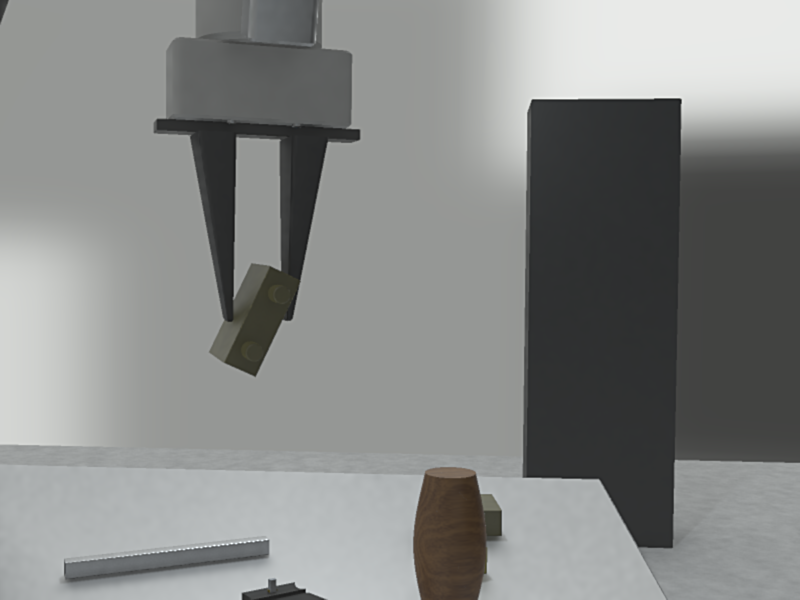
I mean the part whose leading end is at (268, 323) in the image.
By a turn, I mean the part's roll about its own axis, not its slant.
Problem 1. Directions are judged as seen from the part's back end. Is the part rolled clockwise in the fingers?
no
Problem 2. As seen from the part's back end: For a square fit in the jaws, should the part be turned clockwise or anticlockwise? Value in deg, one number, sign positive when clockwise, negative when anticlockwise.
25
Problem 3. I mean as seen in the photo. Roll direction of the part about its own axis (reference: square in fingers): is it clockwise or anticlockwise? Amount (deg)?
clockwise, 25°
